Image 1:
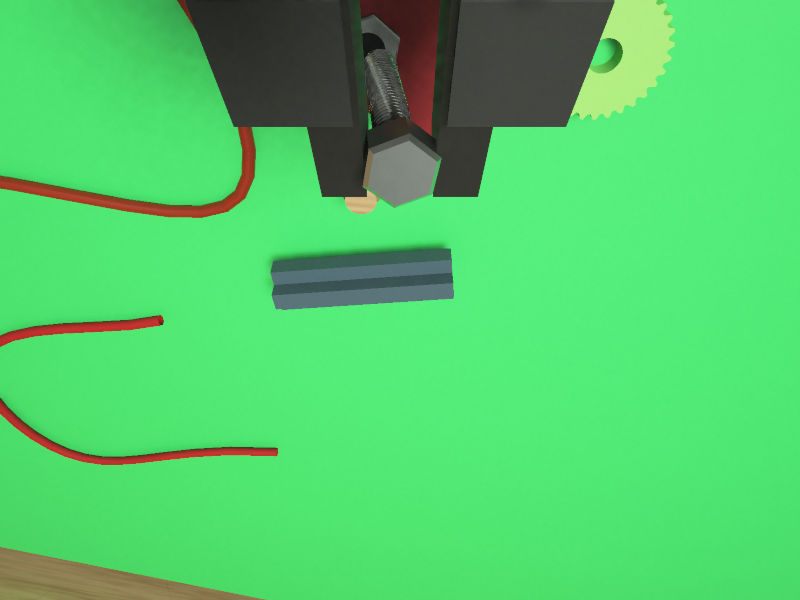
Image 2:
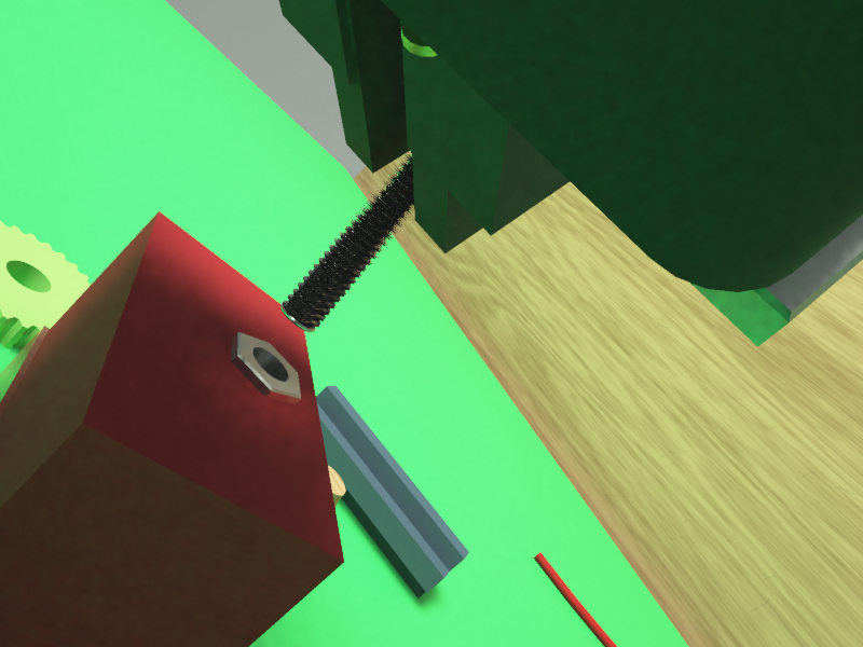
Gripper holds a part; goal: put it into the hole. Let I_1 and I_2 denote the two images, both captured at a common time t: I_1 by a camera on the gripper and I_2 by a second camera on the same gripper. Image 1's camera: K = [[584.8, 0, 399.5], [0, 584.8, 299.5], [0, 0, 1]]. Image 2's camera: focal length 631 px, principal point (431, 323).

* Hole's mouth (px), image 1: (368, 50)
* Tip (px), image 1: (379, 65)
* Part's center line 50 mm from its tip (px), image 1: (401, 171)
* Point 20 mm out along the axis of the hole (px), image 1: (364, 82)
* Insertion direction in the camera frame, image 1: [0.00, -0.67, 0.74]
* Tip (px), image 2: (296, 319)
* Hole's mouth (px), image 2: (271, 364)
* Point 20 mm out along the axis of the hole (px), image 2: (348, 288)
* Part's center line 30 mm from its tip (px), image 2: (404, 190)
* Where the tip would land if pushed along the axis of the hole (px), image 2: (263, 352)
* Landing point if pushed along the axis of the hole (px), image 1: (380, 51)
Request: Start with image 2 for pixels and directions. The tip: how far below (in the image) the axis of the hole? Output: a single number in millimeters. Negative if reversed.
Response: -2.5
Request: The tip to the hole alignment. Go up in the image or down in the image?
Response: Down
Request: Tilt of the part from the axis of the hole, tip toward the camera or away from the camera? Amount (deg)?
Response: Toward, 2.2°
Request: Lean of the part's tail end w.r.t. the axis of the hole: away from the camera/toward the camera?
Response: Away
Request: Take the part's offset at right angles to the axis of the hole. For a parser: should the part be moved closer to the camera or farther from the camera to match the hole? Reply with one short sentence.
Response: It should be moved closer to the camera.
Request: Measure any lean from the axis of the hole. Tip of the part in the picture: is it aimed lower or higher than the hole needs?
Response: lower
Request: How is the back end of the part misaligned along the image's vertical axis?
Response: Tilted up
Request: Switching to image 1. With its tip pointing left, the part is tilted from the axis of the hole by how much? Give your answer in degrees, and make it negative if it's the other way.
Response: 5.7
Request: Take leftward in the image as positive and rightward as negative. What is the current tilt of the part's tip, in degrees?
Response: 5.7°
